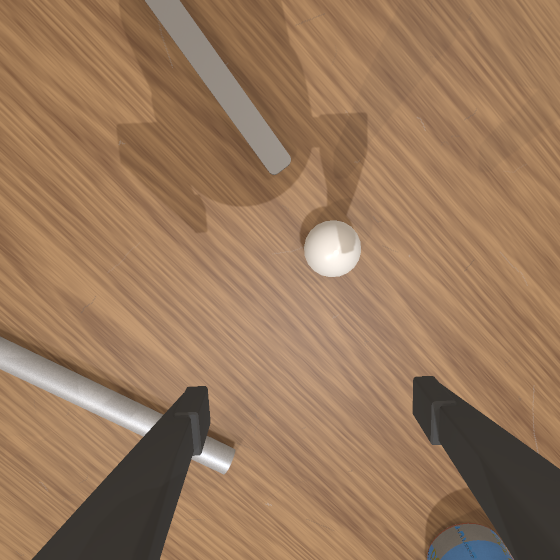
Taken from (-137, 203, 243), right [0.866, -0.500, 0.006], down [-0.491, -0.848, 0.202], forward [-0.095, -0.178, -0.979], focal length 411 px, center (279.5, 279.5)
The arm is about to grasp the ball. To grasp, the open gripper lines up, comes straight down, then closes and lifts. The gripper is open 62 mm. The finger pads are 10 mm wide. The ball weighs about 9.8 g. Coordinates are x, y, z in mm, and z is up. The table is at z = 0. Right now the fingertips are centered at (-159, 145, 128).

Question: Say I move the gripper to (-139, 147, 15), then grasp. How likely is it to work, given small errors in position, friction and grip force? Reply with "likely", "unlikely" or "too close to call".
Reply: unlikely

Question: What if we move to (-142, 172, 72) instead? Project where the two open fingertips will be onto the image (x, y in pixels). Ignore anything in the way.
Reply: (230, 269) and (377, 262)

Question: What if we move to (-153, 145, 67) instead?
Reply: (243, 330) and (381, 324)

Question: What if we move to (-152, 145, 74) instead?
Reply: (243, 335) and (387, 328)

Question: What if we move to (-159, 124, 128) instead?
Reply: (245, 458) and (442, 449)

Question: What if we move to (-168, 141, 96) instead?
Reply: (209, 382) and (369, 375)

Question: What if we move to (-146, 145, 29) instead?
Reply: (259, 302) and (375, 296)

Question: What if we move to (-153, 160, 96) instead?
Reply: (215, 322) and (382, 315)

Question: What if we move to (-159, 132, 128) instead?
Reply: (231, 437) and (430, 428)
